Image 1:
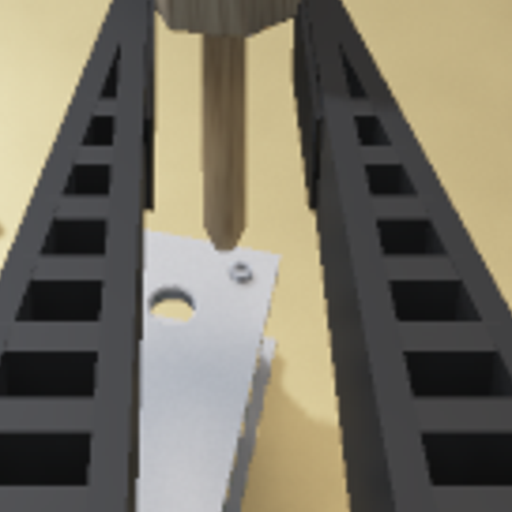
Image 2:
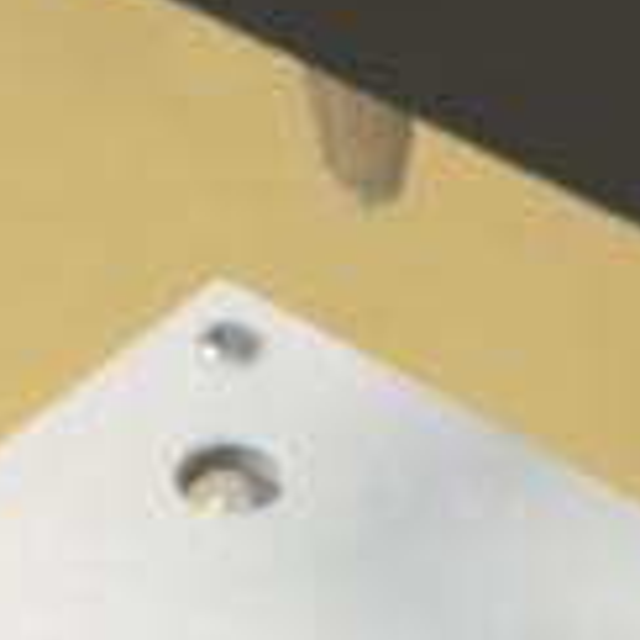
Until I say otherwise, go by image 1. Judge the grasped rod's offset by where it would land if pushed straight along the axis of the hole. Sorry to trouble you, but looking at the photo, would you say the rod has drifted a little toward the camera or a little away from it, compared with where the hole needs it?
toward
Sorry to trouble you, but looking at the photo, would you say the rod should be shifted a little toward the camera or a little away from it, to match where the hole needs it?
away
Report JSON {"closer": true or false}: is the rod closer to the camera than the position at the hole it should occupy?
{"closer": true}
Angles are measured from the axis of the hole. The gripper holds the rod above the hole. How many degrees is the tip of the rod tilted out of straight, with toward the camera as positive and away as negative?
+13.3°
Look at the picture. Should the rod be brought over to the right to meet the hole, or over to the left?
left
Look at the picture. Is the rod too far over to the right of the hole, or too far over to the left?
right
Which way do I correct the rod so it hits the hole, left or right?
left
